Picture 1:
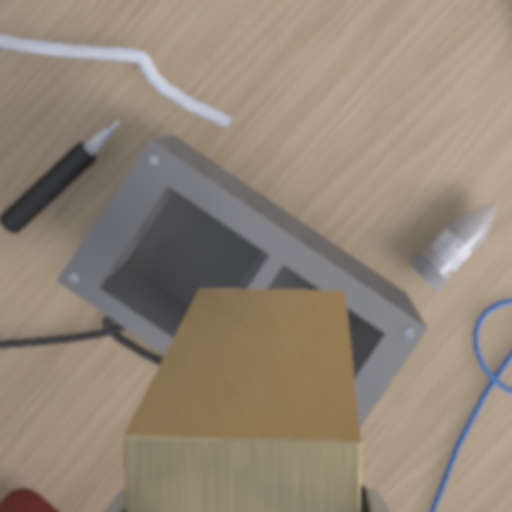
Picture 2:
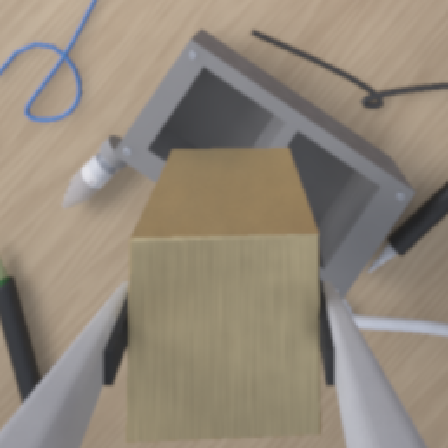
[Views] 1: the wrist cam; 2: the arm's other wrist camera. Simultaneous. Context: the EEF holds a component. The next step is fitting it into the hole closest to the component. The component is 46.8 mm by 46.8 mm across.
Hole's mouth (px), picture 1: (299, 350)
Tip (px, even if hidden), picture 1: (272, 358)
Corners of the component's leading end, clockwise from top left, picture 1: (201, 288), (343, 291), (342, 427), (203, 423)
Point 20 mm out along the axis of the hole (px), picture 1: (300, 372)
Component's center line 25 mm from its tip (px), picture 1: (265, 402)
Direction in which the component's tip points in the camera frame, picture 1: [0.04, -0.08, 1.00]
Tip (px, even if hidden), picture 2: (230, 208)
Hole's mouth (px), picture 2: (216, 136)
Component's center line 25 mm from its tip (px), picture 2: (229, 237)
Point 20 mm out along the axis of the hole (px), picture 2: (212, 151)
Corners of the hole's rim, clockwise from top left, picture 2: (203, 66), (286, 122), (230, 205), (147, 149)
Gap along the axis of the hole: 42.1 mm
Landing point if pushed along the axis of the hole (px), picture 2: (236, 165)
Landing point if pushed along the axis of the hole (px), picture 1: (275, 313)

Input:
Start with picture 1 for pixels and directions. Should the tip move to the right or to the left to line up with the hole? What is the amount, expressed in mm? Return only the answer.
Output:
9.8 mm right

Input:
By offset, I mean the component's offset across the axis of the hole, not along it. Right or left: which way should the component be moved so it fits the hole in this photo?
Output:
right

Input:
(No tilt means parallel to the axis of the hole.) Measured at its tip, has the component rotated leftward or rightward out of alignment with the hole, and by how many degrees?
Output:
Rightward, 2°

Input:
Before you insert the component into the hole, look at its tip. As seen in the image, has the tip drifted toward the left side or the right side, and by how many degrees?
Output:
The right side, 2 degrees

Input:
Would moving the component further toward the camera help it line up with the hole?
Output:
No

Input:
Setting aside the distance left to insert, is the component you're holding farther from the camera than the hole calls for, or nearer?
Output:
Nearer

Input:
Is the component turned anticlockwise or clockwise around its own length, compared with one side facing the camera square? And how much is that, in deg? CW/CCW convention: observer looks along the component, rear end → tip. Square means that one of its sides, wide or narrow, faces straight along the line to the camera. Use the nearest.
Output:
9° anticlockwise

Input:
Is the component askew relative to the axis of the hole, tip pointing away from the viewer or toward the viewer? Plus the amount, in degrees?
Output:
5° toward

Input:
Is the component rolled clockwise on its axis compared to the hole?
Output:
No

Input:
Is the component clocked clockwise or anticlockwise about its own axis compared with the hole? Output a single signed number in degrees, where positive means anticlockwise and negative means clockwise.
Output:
+34

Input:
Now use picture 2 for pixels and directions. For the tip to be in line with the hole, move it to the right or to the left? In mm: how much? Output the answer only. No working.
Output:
12.1 mm left

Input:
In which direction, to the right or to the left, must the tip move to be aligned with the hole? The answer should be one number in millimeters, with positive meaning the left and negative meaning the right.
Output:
+12.1
